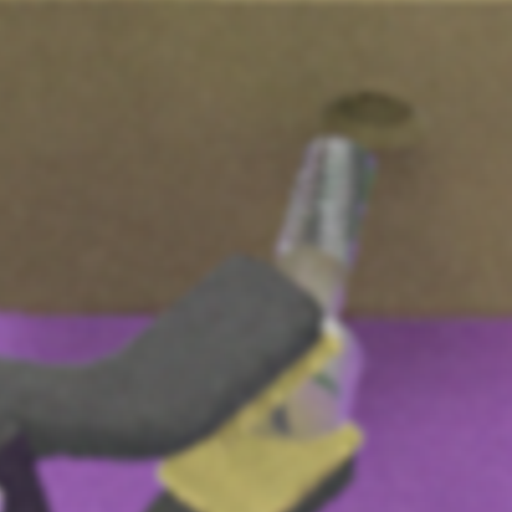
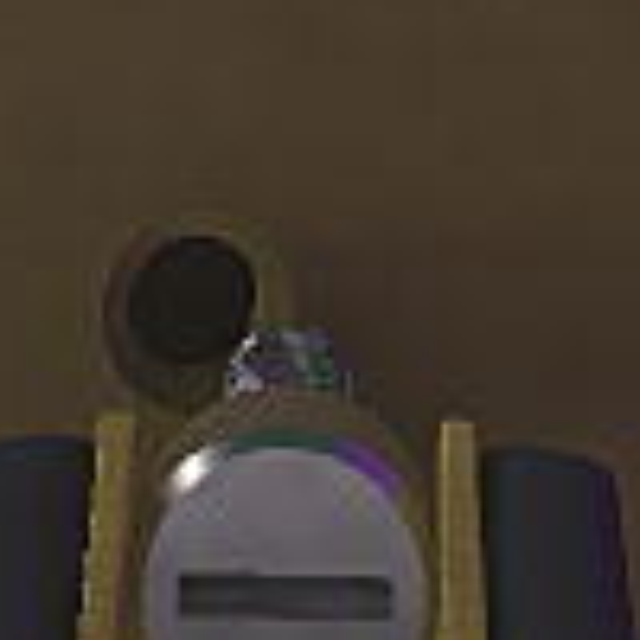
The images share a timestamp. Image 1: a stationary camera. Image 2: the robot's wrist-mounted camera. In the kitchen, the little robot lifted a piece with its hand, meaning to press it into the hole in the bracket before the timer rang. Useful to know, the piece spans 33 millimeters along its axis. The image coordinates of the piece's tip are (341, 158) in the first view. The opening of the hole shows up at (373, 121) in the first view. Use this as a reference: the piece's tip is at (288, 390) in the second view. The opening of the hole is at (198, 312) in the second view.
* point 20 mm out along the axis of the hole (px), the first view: (353, 283)
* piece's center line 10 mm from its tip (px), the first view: (322, 230)
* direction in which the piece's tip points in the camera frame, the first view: [0.08, -0.73, 0.68]
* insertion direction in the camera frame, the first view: [0.01, -0.82, 0.57]
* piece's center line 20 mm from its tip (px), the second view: (285, 503)
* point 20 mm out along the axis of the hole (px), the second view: (236, 384)
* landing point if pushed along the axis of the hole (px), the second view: (284, 384)
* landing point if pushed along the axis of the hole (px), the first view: (342, 146)
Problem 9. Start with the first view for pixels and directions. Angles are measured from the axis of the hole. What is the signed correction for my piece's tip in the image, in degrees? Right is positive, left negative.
-6°
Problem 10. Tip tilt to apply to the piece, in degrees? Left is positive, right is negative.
+6°
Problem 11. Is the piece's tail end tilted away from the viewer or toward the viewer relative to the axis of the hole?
toward
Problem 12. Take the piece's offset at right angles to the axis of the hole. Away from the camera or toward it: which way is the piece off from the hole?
away
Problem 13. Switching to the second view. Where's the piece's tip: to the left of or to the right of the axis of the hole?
right
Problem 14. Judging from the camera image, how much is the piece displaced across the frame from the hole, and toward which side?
5.4 mm toward the right
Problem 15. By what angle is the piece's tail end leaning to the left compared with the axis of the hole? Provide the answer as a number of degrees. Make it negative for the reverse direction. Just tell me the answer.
8
